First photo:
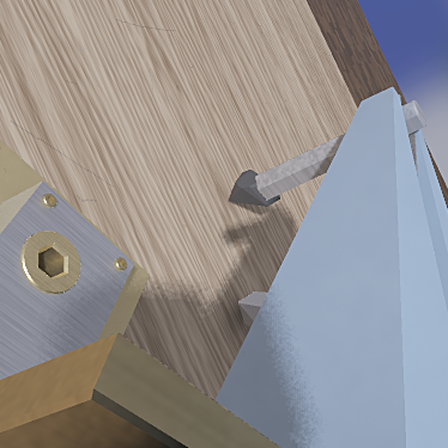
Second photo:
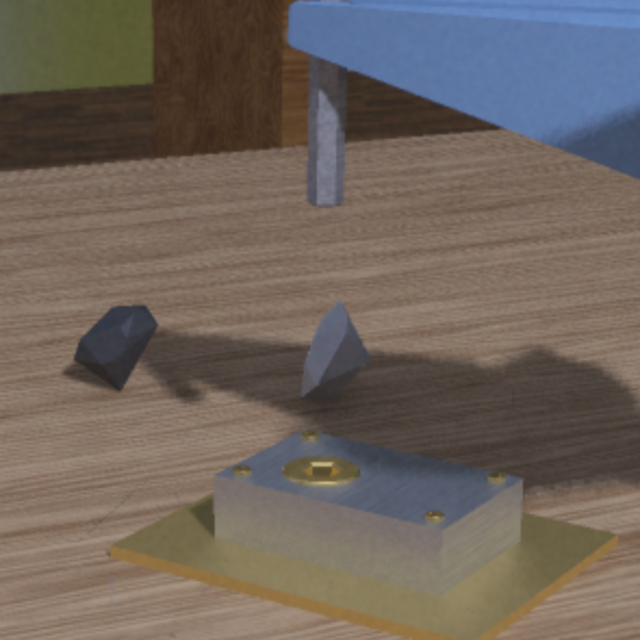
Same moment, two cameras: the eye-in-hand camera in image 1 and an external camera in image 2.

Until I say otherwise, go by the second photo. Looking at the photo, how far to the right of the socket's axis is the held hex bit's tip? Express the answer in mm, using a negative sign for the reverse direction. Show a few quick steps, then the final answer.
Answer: Tip at (325, 203), socket at (321, 468)
Gap along the axis ≈ 70.0 mm
Pushed straight in, it lands at (321, 448)
Its miss has a component of 0.6 px to the left
Scale that way ≈ 3.59 px/mm
Offset = 0.6 / 3.59 = 0.2 mm
Answer: -0.2
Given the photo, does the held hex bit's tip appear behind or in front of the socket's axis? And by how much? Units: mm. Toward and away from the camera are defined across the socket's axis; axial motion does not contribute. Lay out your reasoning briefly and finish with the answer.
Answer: The second photo: tip at (325, 203), socket at (321, 468)
The first photo: tip at (262, 187), socket at (53, 261)
Let g be the gap along the axis, d the offset away from the second photo's camera, and s the offset to the right in the second photo
s ≈ -0.2 mm
In the second photo it looks 71.5 mm out along the axis: 0.94 g + 0.35 d = 71.5
In the first photo it looks 8.8 mm across the axis (down is positive): 0.53 d + 0.85 s = 8.8
Solving: g = 69.8 mm, d = 16.9 mm
Answer: Behind, 16.9 mm
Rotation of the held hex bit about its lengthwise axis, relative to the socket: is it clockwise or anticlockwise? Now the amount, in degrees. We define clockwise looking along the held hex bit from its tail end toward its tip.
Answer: Anticlockwise, 3°
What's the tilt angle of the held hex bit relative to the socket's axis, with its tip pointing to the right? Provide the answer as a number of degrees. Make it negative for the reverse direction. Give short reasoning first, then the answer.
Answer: Tip at (325, 203)
30 mm back along its center line: (327, 91)
If it were straight, that would be at (326, 92)
The difference has a component of 0.8 px to the right
At about 3.78 px/mm, that's 0.8 / 3.78 = 0.2 mm
Its tail end leans asin(0.2 / 30) = 0° that way
Answer: 0
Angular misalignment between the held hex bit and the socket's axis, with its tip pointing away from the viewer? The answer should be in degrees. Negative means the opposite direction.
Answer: -1
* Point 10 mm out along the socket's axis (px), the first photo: (77, 249)
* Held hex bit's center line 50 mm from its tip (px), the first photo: (398, 123)
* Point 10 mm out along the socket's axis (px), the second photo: (321, 434)
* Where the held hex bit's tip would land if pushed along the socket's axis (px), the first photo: (96, 268)
